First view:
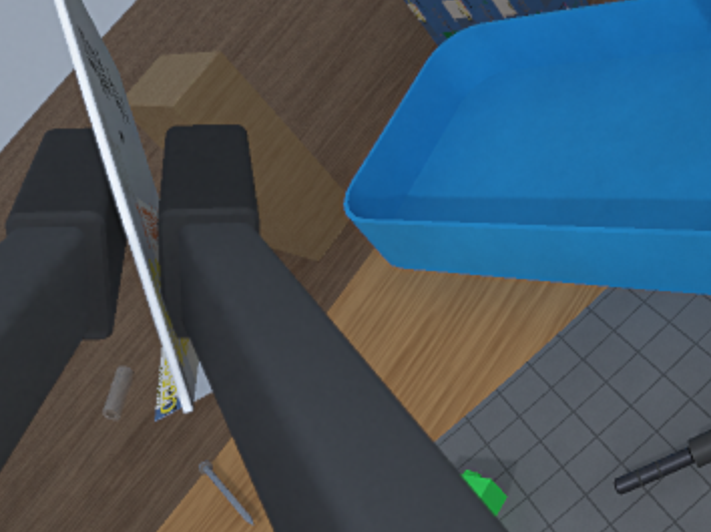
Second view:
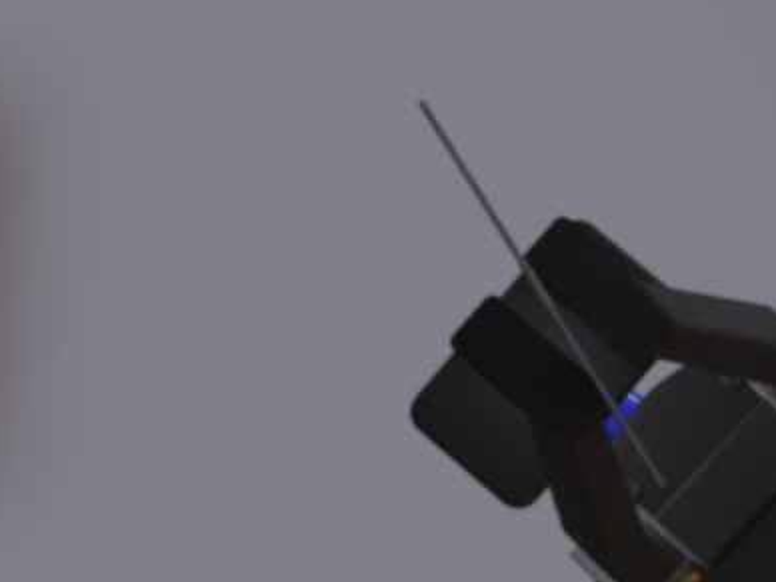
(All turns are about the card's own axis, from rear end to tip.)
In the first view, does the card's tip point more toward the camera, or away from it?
Away
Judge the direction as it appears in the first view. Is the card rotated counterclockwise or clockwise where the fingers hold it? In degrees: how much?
Counterclockwise, 17°
